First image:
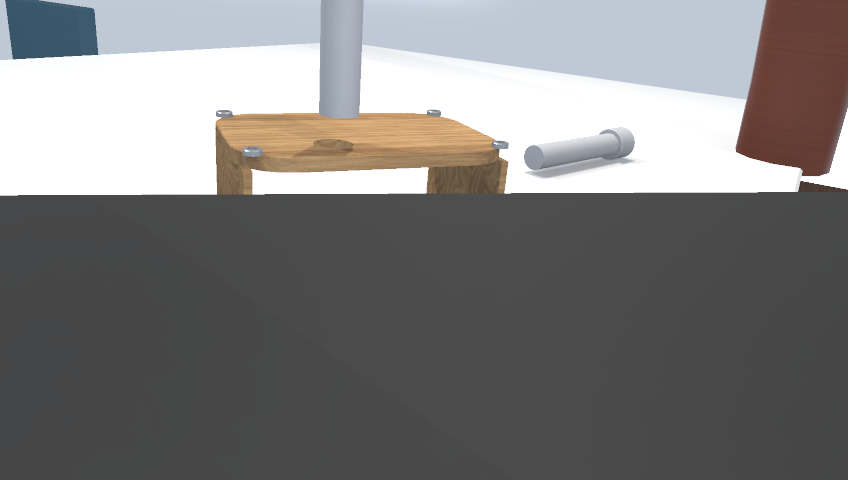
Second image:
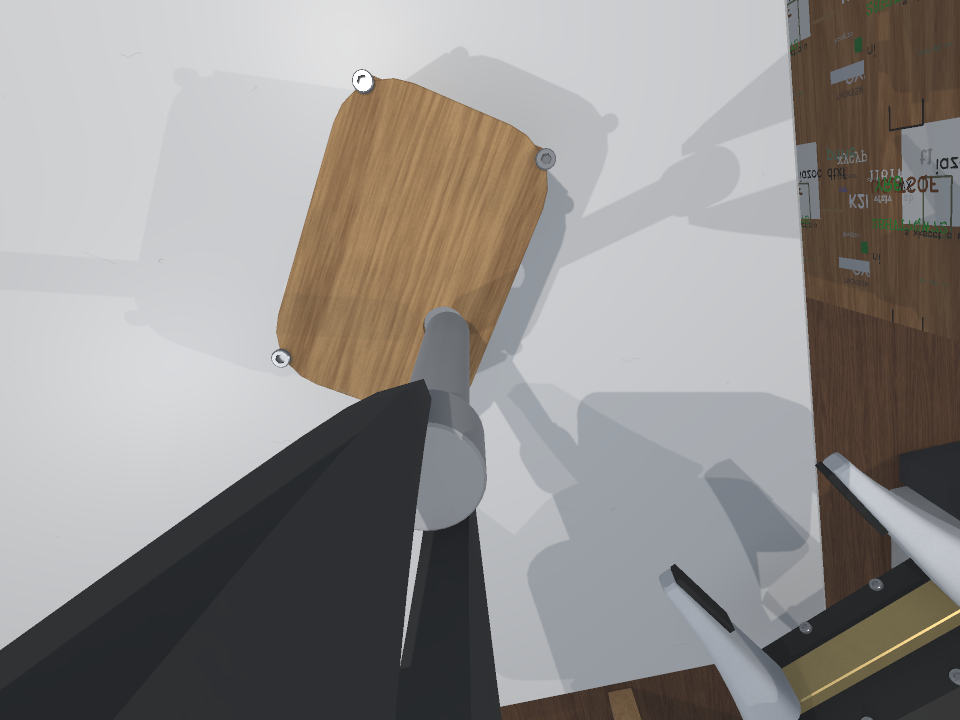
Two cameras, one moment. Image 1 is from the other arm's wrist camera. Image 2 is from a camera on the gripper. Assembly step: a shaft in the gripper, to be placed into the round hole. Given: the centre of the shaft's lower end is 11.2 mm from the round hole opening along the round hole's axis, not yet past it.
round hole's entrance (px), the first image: (333, 143)
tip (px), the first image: (339, 114)
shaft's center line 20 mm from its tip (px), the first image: (340, 56)
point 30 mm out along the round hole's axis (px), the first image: (336, 59)
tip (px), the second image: (447, 332)
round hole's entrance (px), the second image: (443, 327)
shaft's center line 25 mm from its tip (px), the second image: (444, 355)
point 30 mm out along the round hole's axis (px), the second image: (438, 350)
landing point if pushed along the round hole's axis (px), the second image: (449, 325)
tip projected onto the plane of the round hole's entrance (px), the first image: (338, 144)
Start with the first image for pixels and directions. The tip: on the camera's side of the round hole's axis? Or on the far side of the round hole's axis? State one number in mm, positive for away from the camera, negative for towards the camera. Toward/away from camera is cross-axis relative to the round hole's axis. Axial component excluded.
-1.1
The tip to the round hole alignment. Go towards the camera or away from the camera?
away
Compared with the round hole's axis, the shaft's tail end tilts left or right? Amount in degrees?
left, 1°
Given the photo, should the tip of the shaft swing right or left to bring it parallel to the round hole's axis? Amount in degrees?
left, 1°
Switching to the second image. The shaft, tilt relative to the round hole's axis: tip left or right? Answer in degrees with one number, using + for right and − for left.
0
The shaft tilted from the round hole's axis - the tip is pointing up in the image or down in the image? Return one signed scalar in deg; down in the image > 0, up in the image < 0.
-1
